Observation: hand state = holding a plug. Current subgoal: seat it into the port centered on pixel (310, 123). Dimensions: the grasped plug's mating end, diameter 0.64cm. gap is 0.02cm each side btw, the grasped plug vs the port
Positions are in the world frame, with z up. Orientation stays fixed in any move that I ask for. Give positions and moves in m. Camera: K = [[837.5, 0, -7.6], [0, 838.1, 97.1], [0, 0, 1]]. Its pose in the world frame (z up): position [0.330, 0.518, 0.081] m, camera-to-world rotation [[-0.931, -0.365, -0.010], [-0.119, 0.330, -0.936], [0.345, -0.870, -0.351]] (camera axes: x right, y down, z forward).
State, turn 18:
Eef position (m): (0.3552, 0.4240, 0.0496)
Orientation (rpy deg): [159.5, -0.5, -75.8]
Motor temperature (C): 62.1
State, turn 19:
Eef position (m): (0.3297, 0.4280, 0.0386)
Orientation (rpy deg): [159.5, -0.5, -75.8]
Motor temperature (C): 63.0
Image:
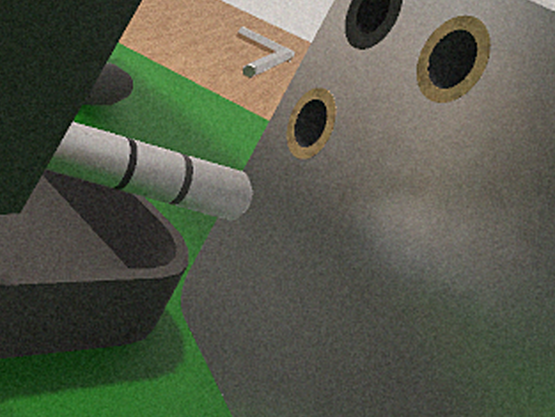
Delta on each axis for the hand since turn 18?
(-0.0255, 0.0040, -0.0110)
